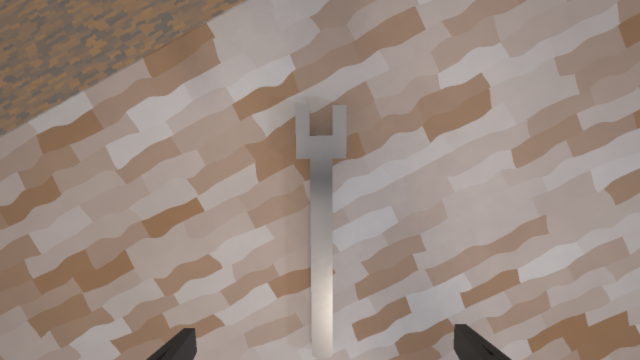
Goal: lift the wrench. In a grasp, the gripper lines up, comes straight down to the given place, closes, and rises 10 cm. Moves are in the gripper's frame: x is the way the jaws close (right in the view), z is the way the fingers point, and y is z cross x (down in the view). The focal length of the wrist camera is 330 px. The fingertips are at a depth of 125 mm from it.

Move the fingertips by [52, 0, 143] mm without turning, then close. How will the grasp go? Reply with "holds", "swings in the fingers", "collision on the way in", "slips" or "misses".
collision on the way in

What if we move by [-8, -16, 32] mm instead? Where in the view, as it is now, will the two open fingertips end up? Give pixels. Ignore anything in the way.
[201, 265] and [410, 262]

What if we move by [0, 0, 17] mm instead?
[210, 315] and [438, 311]

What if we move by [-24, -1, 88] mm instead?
[209, 251] and [362, 249]
